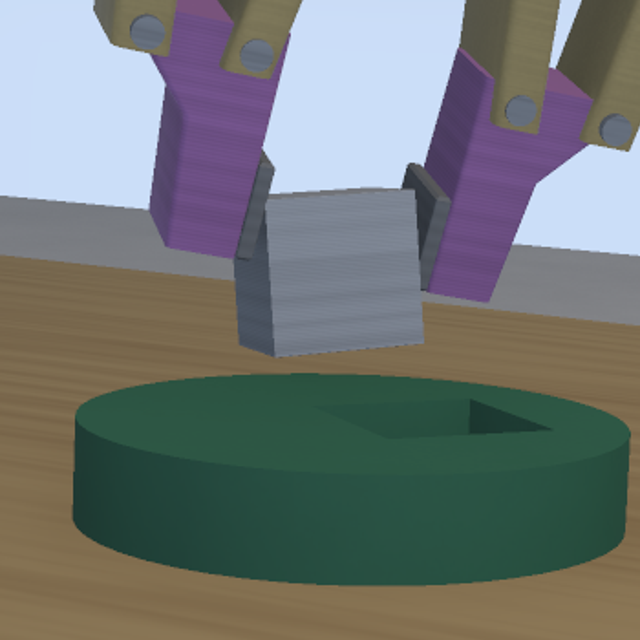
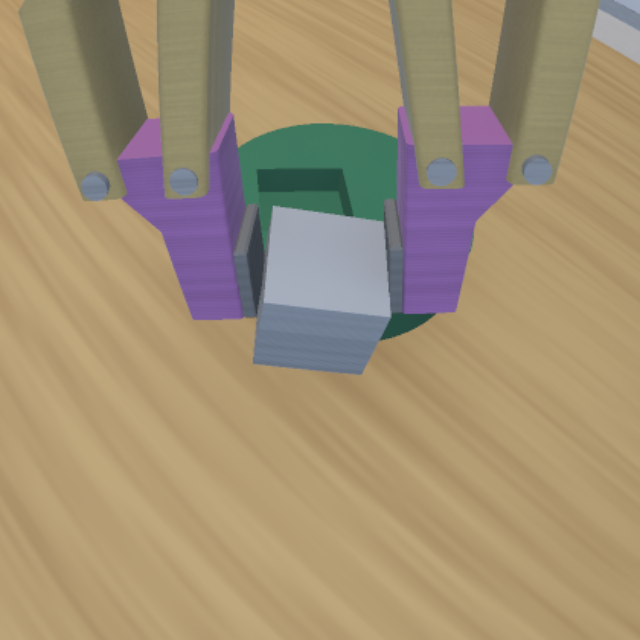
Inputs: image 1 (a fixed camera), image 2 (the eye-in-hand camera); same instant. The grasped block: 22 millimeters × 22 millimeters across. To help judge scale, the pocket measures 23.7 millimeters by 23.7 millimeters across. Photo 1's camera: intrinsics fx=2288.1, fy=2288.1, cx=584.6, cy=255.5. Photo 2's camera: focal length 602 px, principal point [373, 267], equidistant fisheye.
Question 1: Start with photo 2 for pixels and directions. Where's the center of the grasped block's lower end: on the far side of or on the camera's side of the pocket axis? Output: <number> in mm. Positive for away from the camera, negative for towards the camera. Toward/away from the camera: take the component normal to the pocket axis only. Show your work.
Photo 2: lower end at [309, 323], pocket at [304, 197]
Photo 1: lower end at [329, 344], pocket at [431, 417]
Let g be the gap along the axis, d the offset away from photo 2's camera, and s the offset to the right in photo 2
s ≈ 4.4 mm
In photo 2 it looks -25.8 mm out along the axis: 0.74 g + 0.67 d - 0.01 s = -25.8
In photo 1 it looks 10.1 mm out along the axis: 0.98 g - 0.17 d - 0.05 s = 10.1
Solving: g = 3.2 mm, d = -42.0 mm
So: -42.0
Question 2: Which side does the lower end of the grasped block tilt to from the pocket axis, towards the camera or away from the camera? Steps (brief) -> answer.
Lower end at [309, 323]
20 mm back along its center line: [326, 266]
If it were straight, that would be at [317, 259]
The difference has a component of 5.4 px towards the camera
At about 4.07 px/mm, that's 5.4 / 4.07 = 1.3 mm
Its top leans asin(1.3 / 20) = 4° that way, so its lower end points away from the camera
So: away
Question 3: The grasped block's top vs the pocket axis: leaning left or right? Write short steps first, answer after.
Lower end at [309, 323]
20 mm back along its center line: [326, 266]
If it were straight, that would be at [317, 259]
The difference has a component of 9.7 px right
At about 5.47 px/mm, that's 9.7 / 5.47 = 1.8 mm
Its top leans asin(1.8 / 20) = 5° that way, so its lower end points left
So: right
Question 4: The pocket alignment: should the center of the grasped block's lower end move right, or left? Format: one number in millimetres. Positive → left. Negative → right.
4.4
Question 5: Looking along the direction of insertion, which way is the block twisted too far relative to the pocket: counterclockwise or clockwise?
clockwise
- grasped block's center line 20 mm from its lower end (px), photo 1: [321, 208]
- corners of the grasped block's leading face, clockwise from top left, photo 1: [238, 345], [380, 332], [424, 343], [275, 357]
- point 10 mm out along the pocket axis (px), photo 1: [434, 341]
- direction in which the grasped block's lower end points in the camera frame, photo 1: [0.05, 1.00, 0.07]
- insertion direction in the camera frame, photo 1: [-0.05, 0.99, 0.10]
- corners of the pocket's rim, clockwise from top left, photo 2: [256, 169], [342, 168], [356, 228], [261, 231]
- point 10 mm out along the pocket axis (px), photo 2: [307, 167]
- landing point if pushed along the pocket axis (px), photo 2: [307, 332]
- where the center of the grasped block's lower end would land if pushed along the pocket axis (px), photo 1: [328, 365]
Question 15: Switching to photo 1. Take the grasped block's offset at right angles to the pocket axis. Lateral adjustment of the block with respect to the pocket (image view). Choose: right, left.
Right
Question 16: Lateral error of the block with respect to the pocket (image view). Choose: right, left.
Left
